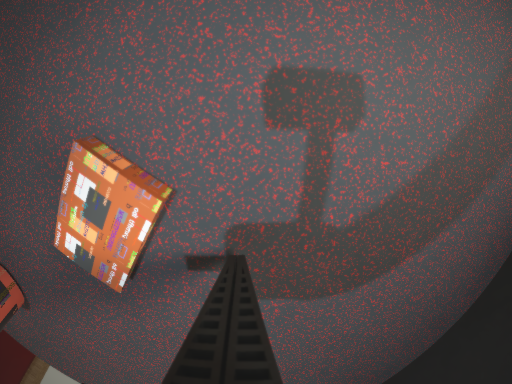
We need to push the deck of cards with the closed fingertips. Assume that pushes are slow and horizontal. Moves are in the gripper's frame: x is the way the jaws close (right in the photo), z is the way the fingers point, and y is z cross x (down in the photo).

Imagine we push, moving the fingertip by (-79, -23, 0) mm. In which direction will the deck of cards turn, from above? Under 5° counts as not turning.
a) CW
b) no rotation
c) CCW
b

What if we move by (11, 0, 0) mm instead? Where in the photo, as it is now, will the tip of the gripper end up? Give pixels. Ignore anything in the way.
(255, 258)
